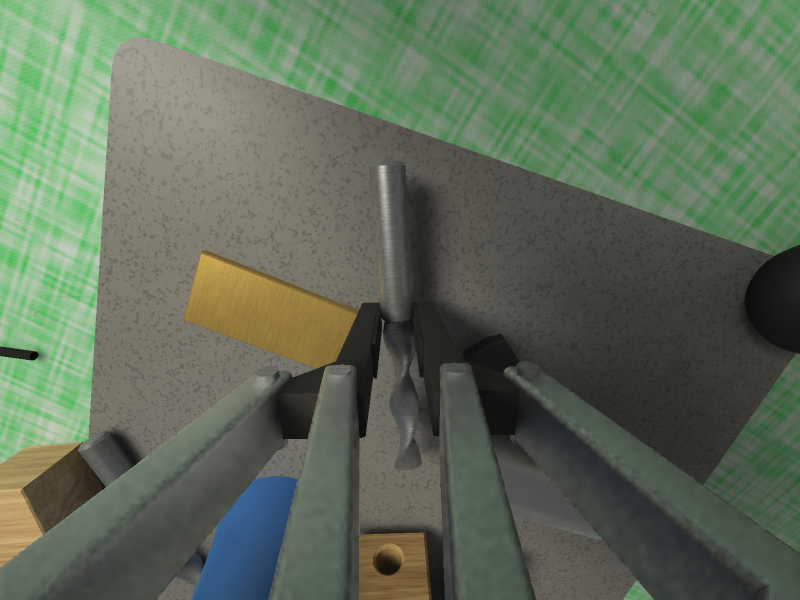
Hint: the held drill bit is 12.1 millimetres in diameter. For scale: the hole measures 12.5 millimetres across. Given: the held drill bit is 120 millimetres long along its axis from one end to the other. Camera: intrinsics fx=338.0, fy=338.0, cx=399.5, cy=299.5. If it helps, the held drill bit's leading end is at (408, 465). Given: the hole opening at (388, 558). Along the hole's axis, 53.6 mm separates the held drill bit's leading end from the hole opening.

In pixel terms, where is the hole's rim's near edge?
(388, 572)

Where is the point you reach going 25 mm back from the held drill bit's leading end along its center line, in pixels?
(404, 414)

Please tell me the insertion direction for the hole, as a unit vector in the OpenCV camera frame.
[0.03, 0.96, 0.29]

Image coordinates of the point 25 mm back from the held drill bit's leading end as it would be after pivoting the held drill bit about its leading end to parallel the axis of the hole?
(406, 414)

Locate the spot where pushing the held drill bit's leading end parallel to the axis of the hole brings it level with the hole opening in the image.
(410, 558)

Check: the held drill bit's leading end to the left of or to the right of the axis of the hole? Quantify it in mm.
10.3 mm right

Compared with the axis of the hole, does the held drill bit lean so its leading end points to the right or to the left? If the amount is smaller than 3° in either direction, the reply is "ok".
ok

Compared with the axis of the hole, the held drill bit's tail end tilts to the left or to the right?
left
